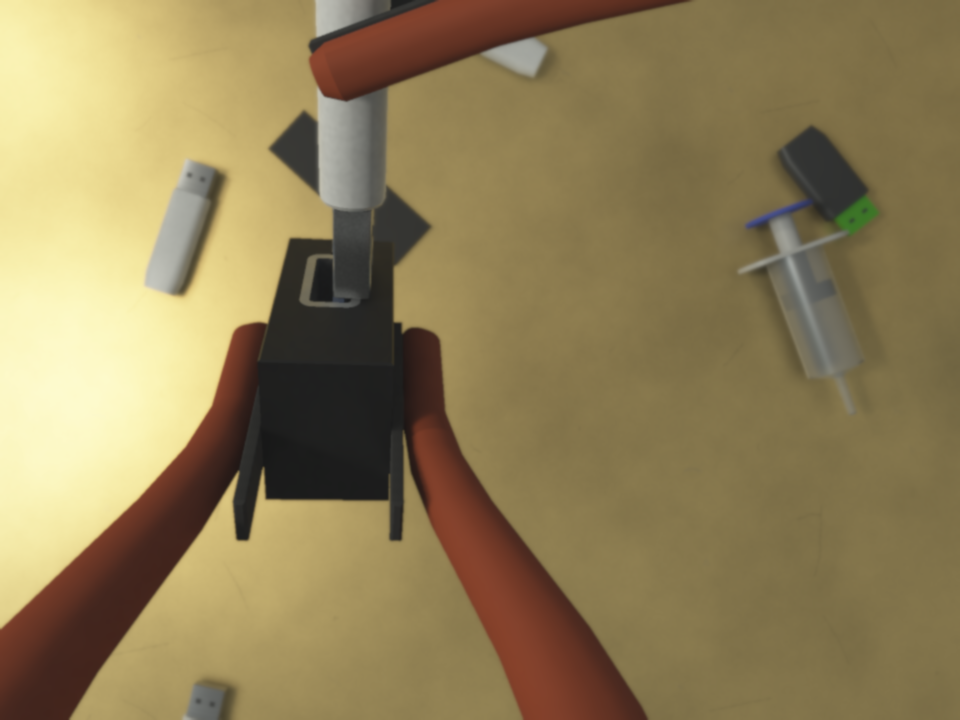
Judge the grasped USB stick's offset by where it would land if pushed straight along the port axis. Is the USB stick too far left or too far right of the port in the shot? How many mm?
Right, 2.6 mm

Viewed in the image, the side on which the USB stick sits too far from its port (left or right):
Right

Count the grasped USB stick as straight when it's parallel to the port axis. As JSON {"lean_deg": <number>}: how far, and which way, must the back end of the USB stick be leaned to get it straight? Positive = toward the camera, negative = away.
{"lean_deg": -3}

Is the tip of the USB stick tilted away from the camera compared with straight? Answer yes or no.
yes

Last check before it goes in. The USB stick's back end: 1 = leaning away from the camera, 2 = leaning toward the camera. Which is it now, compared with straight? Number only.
2
